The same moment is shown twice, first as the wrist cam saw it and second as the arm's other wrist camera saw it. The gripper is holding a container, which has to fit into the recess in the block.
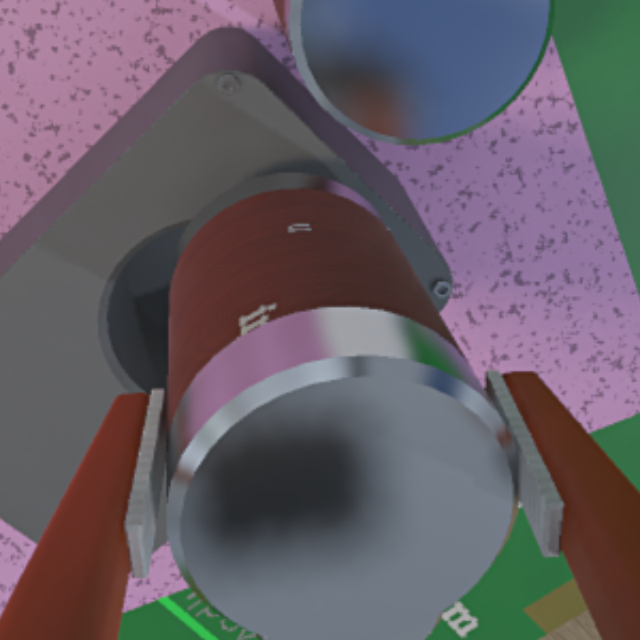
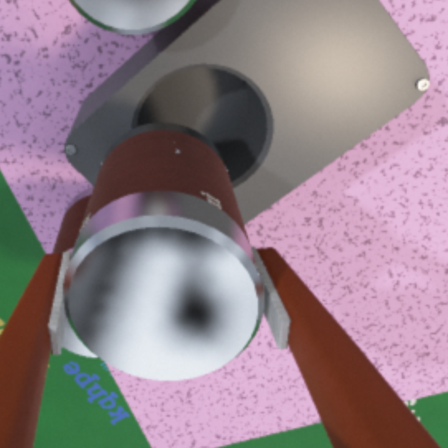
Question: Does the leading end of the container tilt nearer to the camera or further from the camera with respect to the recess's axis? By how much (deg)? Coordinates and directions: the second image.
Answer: 1 degree further

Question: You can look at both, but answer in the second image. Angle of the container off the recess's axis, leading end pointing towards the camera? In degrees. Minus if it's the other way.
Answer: -1

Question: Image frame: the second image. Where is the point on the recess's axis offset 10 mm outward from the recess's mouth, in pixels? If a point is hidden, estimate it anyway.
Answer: (204, 142)

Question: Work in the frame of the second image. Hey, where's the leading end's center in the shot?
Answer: (162, 180)

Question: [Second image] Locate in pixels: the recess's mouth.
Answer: (201, 133)

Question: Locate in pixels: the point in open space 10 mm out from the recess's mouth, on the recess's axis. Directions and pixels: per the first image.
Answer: (218, 349)

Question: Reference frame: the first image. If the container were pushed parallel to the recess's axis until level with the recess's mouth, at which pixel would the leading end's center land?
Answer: (281, 258)

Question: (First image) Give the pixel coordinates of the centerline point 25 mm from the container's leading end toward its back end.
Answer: (299, 334)

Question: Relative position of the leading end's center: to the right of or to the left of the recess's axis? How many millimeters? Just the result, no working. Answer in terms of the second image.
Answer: 20.0 mm left

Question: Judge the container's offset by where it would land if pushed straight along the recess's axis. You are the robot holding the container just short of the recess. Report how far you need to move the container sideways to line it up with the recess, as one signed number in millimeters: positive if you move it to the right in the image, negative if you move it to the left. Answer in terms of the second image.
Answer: +20.0 mm

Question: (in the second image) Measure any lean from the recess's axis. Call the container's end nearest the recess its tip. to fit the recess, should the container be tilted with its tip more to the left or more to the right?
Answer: left

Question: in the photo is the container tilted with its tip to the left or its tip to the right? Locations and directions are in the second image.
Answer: right

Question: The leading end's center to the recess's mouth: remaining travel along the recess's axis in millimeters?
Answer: 8.9 mm

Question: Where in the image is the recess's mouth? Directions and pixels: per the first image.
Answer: (218, 326)

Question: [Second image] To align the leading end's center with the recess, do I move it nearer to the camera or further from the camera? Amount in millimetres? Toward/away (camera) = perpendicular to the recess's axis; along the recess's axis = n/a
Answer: 13.2 mm nearer

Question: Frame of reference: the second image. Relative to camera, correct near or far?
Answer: Near

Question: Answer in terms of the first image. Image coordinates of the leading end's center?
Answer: (284, 276)

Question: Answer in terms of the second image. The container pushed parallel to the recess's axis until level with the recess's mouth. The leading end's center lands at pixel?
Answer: (161, 171)

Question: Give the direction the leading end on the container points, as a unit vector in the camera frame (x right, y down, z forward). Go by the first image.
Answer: [-0.09, -0.33, 0.94]

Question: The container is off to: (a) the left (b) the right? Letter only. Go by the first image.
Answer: b

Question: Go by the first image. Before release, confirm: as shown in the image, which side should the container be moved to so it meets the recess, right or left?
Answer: Left
